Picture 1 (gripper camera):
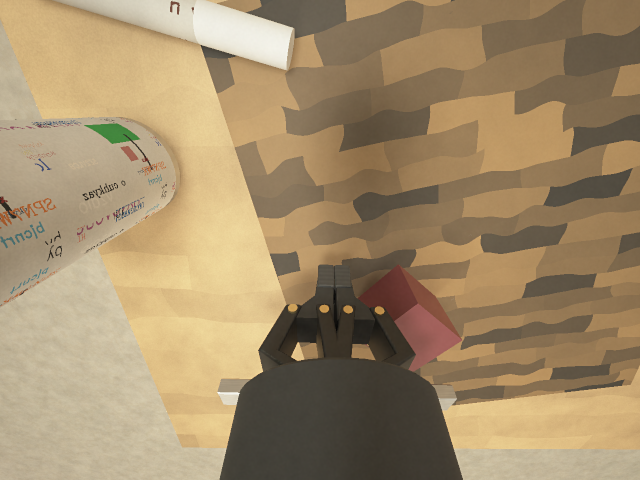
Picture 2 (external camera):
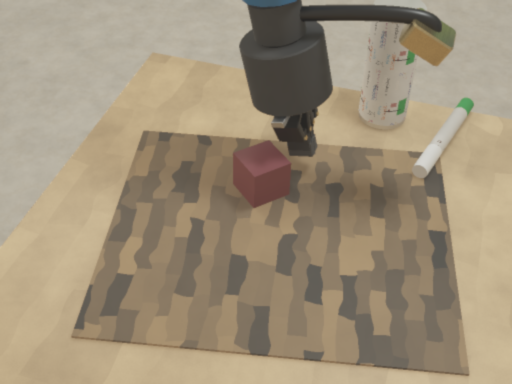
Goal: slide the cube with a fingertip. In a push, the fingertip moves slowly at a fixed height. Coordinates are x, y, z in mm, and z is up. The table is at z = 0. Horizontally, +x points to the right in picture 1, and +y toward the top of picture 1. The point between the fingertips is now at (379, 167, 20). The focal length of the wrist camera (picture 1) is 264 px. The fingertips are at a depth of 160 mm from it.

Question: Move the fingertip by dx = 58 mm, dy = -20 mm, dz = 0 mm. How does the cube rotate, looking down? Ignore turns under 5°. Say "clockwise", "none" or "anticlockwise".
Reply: clockwise

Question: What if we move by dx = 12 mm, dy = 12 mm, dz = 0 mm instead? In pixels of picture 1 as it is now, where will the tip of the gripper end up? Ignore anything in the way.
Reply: (354, 262)
